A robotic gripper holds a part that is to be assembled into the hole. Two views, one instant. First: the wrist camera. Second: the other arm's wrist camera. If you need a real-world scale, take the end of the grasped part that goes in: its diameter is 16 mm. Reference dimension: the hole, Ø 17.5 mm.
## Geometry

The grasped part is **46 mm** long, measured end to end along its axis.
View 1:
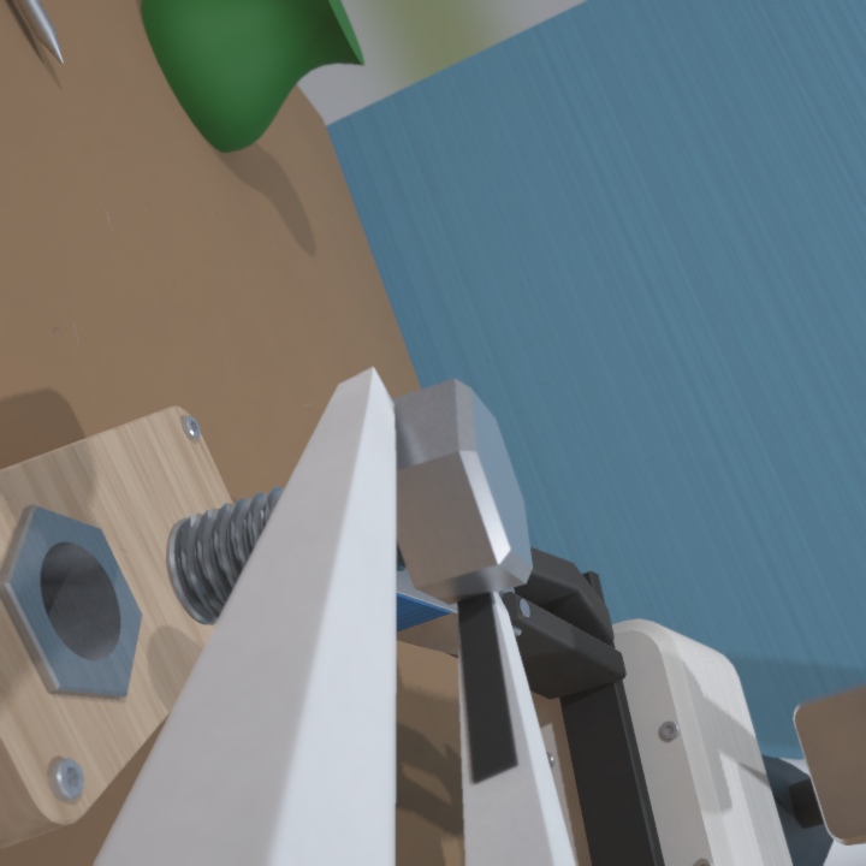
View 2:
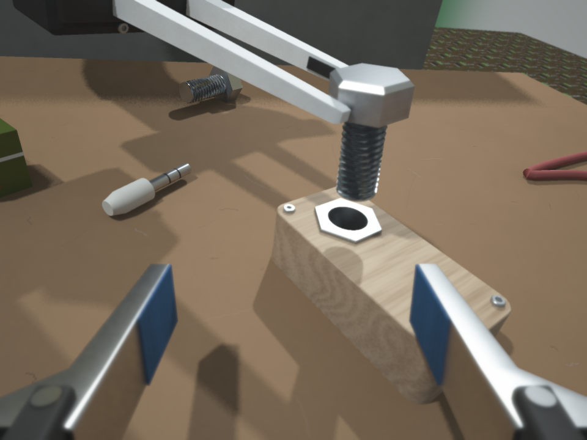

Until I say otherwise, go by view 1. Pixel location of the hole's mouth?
(82, 600)
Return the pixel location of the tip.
(195, 571)
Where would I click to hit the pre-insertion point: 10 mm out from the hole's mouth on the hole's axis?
(143, 575)
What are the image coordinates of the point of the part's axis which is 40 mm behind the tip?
(461, 491)
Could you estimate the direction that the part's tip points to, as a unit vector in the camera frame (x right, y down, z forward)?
[-0.93, 0.30, 0.22]
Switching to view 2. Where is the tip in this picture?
(355, 191)
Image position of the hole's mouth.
(347, 218)
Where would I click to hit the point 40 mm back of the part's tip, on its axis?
(369, 91)
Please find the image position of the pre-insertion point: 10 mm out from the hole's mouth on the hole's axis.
(352, 198)
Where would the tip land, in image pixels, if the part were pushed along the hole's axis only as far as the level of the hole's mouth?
(347, 223)
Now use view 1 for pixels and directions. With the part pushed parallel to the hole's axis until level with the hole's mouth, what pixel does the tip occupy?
(100, 610)
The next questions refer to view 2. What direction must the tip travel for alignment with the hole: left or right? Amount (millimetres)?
left, 0.6 mm
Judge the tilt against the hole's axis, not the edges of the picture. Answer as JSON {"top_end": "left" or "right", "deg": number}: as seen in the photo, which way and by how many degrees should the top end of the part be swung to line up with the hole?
{"top_end": "right", "deg": 5}
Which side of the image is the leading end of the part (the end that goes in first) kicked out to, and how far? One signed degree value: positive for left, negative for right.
-5°
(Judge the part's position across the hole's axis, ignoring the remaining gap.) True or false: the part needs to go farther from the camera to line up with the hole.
True
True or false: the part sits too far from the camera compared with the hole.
False
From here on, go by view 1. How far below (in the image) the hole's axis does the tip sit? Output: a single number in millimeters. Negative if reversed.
+2.2
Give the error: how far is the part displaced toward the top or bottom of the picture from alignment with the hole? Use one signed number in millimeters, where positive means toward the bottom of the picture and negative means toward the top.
+2.2 mm
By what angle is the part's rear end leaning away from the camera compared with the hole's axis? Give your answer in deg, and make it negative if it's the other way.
-3
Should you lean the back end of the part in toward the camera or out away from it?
away
